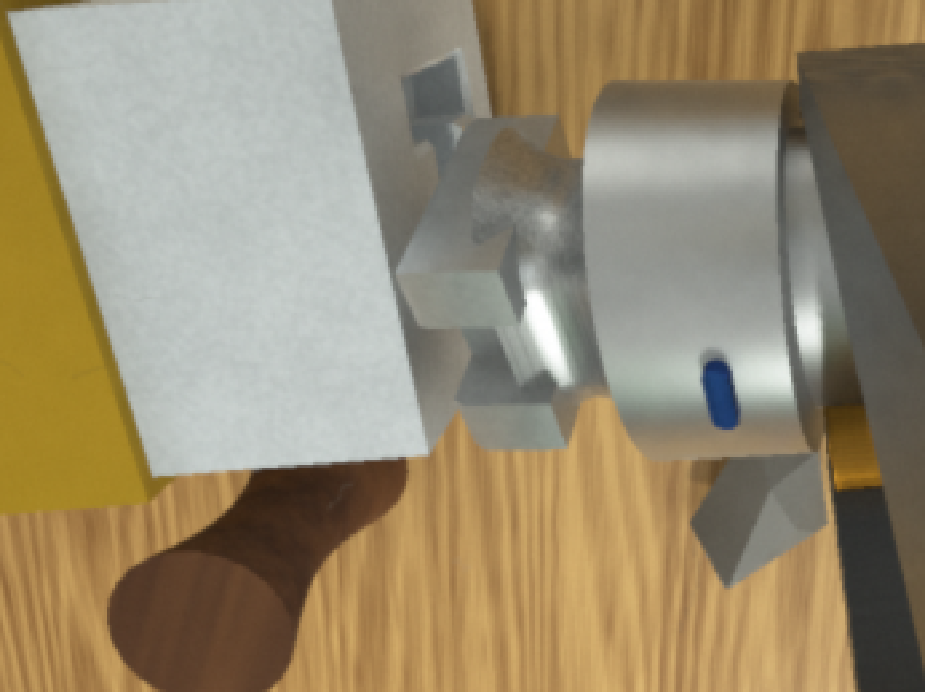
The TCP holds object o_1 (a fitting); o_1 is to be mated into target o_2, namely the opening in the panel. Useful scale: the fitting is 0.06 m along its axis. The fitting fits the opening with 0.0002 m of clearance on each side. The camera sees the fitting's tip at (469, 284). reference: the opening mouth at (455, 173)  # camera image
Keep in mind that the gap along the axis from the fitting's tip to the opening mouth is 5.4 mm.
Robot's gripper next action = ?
Tilt the fitting's back end 2° up in the image and 8° away from the camera, pivoting on its tip. Twist it 24° clockwise, as seen from its back end. Move the fitting 11.4 mm up in the image and 18.8 mm away from the camera. Then push it straight in.
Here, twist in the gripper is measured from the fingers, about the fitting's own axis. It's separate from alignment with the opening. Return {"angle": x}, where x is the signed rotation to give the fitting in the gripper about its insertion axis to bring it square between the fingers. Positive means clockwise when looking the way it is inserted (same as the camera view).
{"angle": 24}
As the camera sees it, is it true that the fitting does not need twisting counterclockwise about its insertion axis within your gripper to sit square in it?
Yes
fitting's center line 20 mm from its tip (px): (671, 279)
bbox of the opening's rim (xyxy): [406, 56, 494, 298]
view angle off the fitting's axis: 67°
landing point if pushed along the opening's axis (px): (414, 289)
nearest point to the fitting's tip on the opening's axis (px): (503, 170)
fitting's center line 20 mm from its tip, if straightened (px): (675, 269)
